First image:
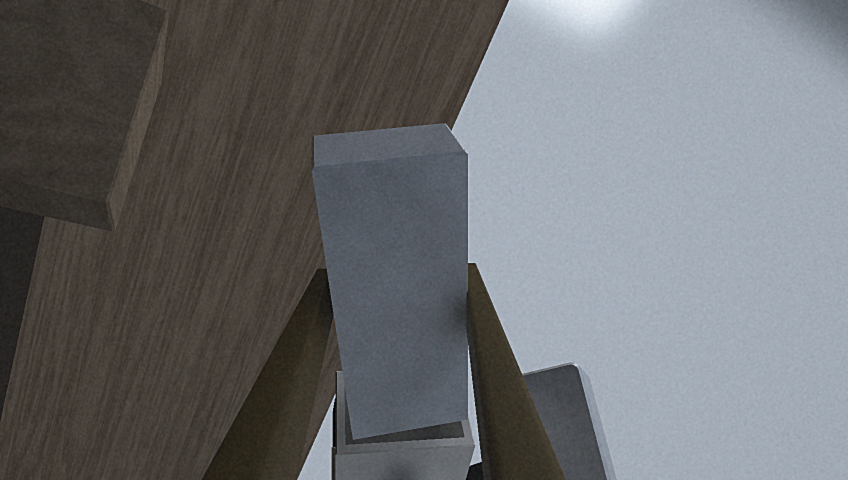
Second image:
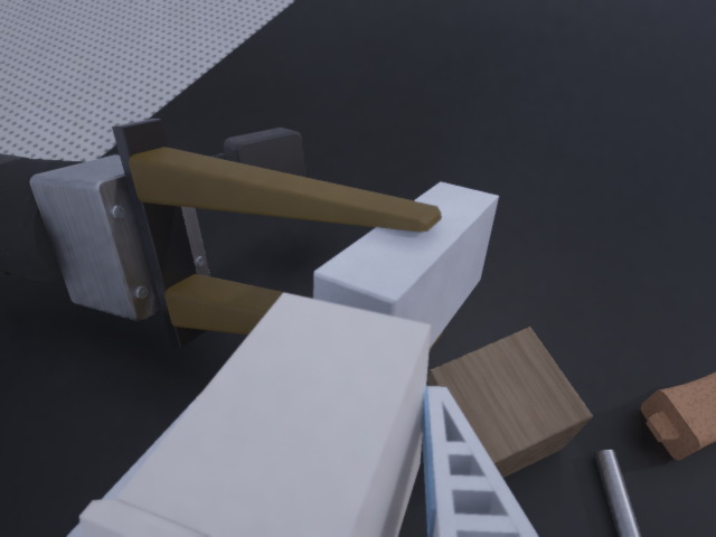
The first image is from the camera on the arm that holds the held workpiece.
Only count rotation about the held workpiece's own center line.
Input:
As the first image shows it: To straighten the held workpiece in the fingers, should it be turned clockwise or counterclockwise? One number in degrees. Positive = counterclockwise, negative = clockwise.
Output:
-10.1
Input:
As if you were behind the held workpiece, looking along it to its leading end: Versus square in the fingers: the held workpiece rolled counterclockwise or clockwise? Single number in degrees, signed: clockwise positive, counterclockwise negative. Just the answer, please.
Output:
-10.1
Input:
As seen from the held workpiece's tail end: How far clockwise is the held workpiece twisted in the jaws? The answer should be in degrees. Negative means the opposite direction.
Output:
-10.1
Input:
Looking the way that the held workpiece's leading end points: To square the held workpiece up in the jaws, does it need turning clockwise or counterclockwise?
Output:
Clockwise
